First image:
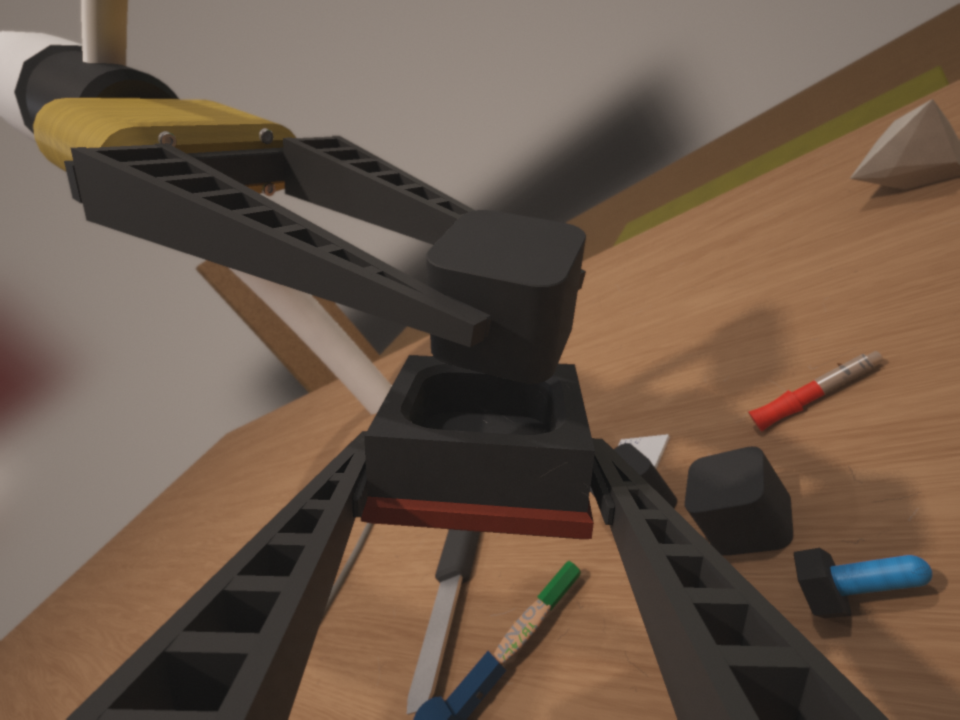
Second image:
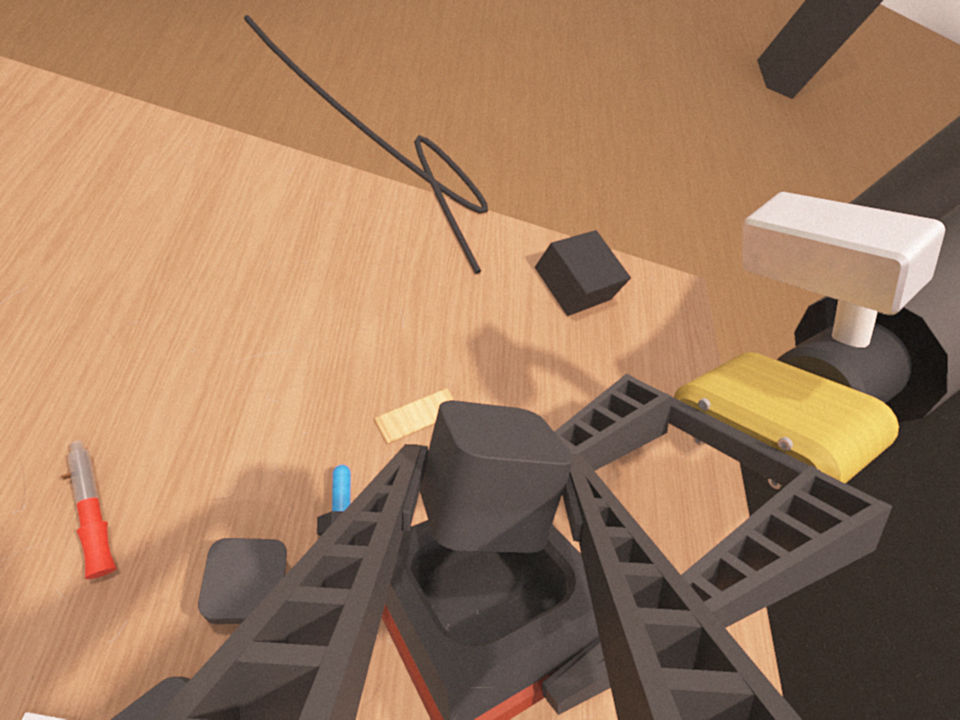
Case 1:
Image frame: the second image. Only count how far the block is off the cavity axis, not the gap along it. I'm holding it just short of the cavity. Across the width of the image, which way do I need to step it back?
To the right.
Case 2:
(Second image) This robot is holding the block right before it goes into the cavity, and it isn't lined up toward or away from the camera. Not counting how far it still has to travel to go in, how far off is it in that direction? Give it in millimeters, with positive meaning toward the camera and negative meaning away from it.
-3 mm
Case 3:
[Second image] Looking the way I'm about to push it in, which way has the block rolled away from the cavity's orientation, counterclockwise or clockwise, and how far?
Clockwise, 15°.
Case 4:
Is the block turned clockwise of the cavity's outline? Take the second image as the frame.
Yes.
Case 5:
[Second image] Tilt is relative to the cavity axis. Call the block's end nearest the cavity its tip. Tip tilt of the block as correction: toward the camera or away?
As correction, the tip should be tilted 9° away from the camera.
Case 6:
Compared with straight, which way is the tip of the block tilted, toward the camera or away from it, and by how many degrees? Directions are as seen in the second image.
Toward the camera, 9°
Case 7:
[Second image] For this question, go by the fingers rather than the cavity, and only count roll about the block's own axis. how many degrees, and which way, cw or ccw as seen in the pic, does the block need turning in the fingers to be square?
17° cw
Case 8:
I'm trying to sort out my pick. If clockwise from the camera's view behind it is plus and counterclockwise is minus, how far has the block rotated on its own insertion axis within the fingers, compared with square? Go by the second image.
-17°
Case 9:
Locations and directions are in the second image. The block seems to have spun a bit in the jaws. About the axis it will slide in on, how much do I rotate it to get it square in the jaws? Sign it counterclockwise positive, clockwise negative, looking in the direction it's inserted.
-17°
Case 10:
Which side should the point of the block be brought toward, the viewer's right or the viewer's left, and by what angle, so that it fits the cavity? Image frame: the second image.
The viewer's right, 15°
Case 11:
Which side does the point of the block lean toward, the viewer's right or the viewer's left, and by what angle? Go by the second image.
The viewer's left, 15°
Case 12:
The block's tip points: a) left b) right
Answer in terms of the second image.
a
